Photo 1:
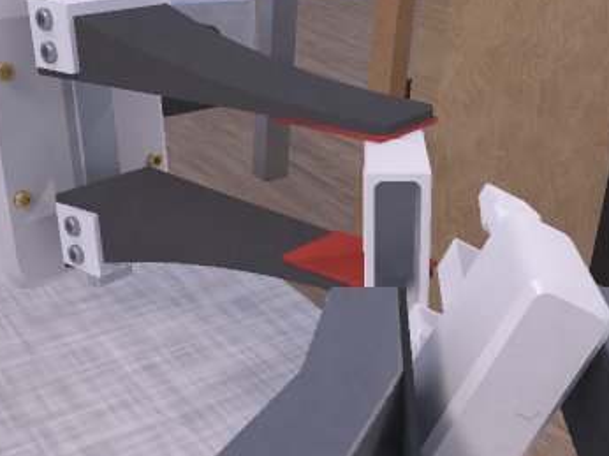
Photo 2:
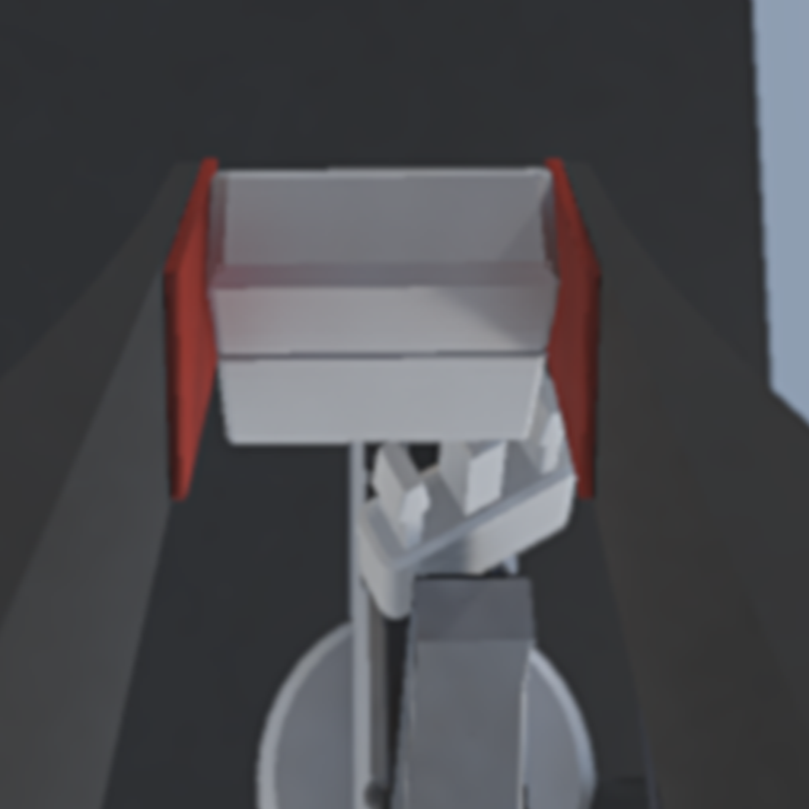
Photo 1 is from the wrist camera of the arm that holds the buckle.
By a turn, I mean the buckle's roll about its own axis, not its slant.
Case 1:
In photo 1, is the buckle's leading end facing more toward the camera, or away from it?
Away
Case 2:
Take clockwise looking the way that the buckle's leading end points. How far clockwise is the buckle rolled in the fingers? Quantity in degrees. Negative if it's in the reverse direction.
28
